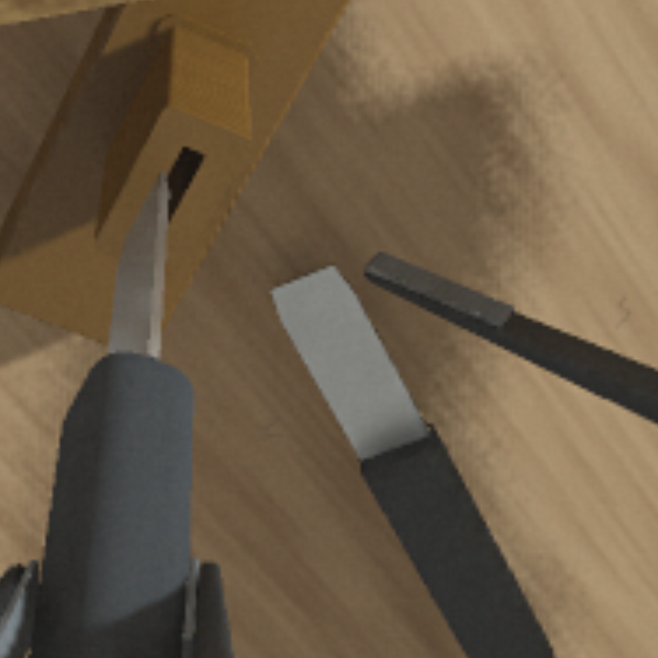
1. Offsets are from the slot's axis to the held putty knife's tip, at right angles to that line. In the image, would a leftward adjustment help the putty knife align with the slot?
No

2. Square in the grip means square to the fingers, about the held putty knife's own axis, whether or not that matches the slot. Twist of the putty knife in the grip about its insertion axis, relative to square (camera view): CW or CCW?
CW

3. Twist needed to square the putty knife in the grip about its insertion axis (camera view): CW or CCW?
CCW

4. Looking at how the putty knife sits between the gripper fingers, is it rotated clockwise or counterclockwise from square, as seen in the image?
Clockwise
